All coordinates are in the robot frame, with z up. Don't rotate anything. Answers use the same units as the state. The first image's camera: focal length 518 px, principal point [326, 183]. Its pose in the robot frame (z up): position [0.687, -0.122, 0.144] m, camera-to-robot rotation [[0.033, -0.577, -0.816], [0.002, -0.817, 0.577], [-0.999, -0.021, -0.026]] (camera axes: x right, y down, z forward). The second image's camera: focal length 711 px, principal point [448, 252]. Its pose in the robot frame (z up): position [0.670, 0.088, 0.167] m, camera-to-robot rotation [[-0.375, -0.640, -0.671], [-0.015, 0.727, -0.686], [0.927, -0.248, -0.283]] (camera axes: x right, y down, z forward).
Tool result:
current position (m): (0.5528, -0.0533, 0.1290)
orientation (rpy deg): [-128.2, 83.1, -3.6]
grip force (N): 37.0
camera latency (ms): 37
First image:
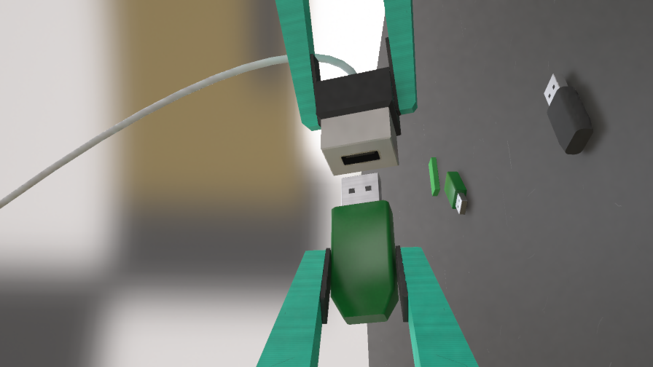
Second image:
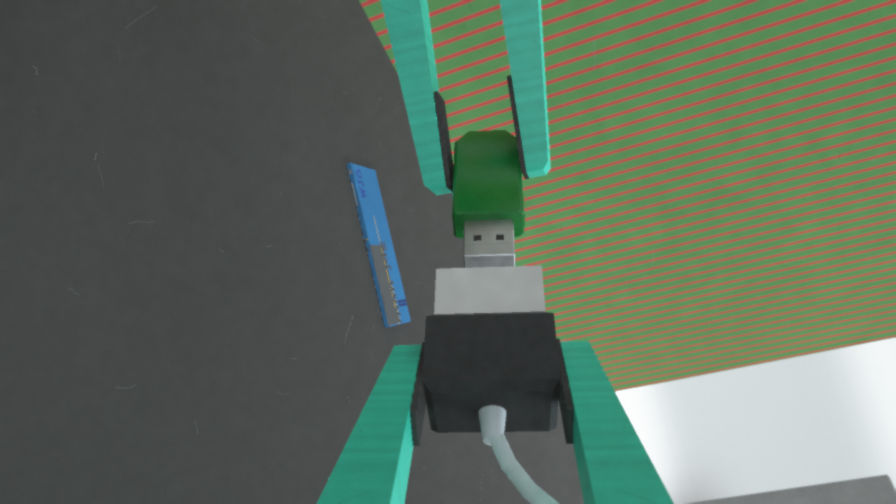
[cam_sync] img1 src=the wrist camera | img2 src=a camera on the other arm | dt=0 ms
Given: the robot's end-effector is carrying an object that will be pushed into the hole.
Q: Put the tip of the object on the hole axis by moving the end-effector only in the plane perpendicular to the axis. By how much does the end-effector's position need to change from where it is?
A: (0.0001, 0.0000, 0.0000)
